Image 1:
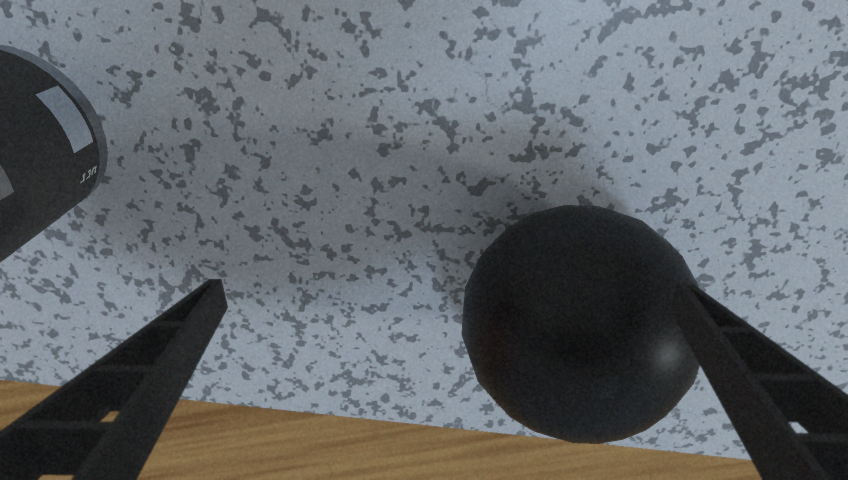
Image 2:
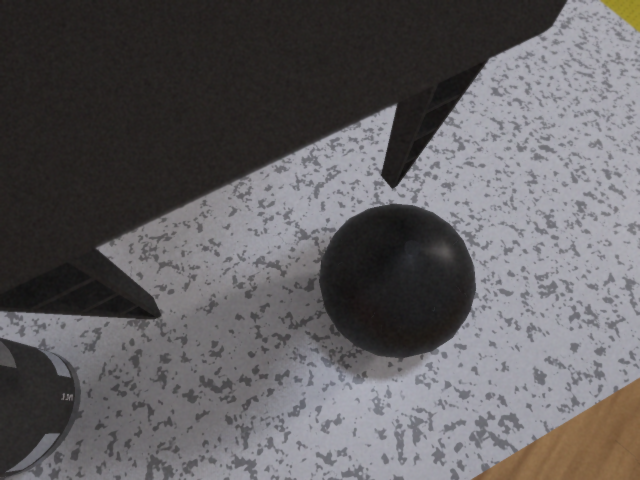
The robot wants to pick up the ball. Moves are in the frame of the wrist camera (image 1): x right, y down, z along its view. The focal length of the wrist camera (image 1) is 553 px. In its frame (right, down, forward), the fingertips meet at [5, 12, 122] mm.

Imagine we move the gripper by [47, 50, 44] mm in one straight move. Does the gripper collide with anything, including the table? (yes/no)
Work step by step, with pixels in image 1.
Path of the gripper's tip: [446, 295] to [596, 445]
Height above the table: 64 mm to 48 mm
Nothing is in the way.
Answer: no
